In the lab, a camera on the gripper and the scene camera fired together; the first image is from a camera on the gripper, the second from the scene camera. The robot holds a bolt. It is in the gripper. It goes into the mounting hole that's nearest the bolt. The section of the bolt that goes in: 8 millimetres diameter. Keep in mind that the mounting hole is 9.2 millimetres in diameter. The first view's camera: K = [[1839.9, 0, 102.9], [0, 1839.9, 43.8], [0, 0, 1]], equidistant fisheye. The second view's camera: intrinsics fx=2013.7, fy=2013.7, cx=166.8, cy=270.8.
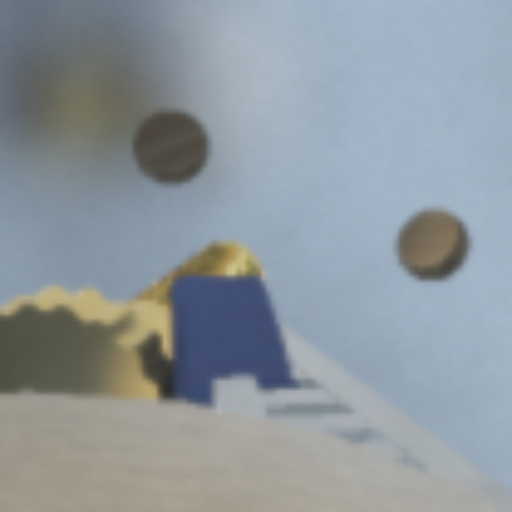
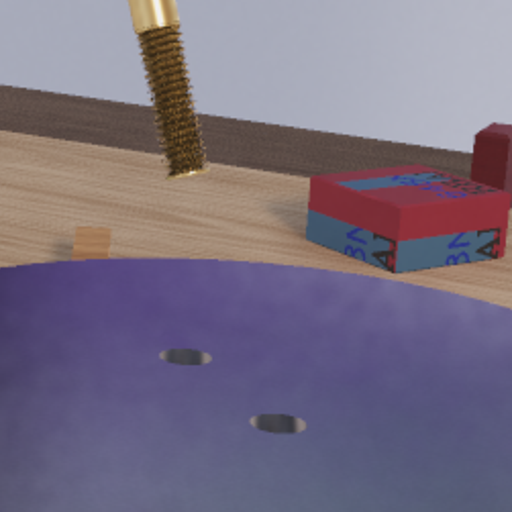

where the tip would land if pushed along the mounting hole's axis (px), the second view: x=175, y=371
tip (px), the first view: x=228, y=276
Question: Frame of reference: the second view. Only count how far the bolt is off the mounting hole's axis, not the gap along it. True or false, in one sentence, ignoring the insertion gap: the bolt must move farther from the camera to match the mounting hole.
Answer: True, it must move farther from the camera.
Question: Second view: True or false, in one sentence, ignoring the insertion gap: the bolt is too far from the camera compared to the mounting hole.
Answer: False, it is not too far from the camera.
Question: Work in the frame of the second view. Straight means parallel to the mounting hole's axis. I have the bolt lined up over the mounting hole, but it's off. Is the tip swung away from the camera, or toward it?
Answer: Toward the camera.
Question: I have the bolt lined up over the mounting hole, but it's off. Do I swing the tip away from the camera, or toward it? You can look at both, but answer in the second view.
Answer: Away from the camera.
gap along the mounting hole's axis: 34 mm
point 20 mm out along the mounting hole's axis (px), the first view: x=178, y=179
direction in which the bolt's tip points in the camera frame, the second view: [0.20, 0.98, 0.02]
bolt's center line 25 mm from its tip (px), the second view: x=157, y=28
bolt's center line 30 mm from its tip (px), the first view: x=127, y=358
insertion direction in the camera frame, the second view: [-0.06, 0.96, 0.27]
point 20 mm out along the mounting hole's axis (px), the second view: x=193, y=246
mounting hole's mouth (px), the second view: x=185, y=356
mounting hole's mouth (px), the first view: x=171, y=147
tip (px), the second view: x=188, y=176
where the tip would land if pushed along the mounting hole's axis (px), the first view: x=208, y=207
